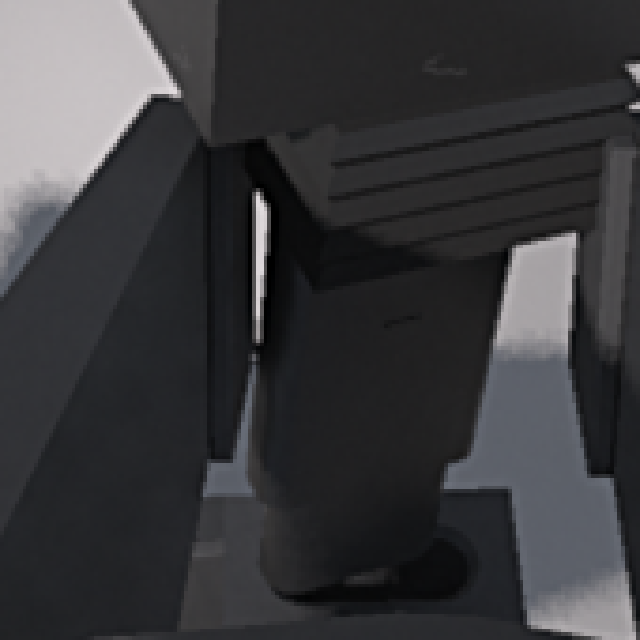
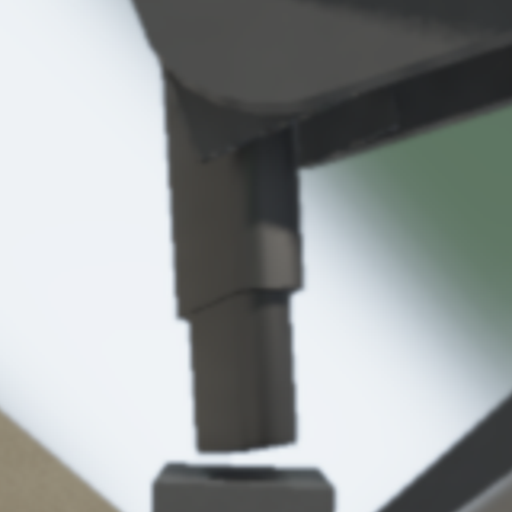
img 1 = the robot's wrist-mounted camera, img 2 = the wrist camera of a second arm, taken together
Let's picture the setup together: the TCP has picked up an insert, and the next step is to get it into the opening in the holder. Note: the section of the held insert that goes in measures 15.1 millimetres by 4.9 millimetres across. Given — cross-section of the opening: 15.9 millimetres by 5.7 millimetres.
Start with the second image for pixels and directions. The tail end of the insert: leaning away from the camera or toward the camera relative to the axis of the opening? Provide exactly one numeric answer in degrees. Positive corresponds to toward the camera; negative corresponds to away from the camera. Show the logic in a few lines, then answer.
If it were straight, the insert would be seen about 87° from end-on
It's seen about 92° from end-on
Its tail end leans 92 - 87 = 5° away from the camera, so its leading end points toward the camera
=> -5
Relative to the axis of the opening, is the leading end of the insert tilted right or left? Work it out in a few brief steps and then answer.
Leading end at (245, 451)
20 mm back along its center line: (231, 202)
If it were straight, that would be at (256, 197)
The difference has a component of 25.2 px left
At about 12.55 px/mm, that's 25.2 / 12.55 = 2.0 mm
Its tail end leans asin(2.0 / 20) = 6° that way, so its leading end points right
=> right
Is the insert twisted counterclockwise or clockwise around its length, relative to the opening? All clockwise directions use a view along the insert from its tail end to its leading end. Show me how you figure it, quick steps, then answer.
Across its leading end, its midline runs from (218, 452) to (271, 449)
Matched to the opening, that would run from (216, 453) to (273, 449)
So it's rolled about 21° counterclockwise
=> counterclockwise
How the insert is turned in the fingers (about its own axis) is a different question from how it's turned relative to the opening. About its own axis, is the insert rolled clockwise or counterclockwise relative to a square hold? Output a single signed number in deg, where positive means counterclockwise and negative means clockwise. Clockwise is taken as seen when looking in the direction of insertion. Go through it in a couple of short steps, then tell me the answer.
Across its leading end, its midline runs from (218, 452) to (271, 449)
Square in the fingers, that would run from (216, 453) to (273, 449)
So it's rolled about 26° counterclockwise
=> 26
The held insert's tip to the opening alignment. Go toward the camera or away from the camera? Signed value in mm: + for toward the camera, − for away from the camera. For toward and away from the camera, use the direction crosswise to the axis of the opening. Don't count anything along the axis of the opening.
-2.1
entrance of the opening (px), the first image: (371, 564)
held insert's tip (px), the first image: (346, 553)
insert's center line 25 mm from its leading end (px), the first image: (379, 335)
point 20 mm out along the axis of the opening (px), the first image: (374, 418)
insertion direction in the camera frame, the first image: [0.01, 0.72, 0.69]
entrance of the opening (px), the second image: (243, 473)
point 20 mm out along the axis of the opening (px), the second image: (254, 225)
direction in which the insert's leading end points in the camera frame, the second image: [0.06, 1.00, 0.06]
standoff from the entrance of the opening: 2.0 mm
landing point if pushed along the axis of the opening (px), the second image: (244, 475)
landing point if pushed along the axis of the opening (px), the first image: (346, 566)
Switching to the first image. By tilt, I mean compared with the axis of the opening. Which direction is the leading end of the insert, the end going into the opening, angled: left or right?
left
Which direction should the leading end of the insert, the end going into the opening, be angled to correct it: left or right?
right
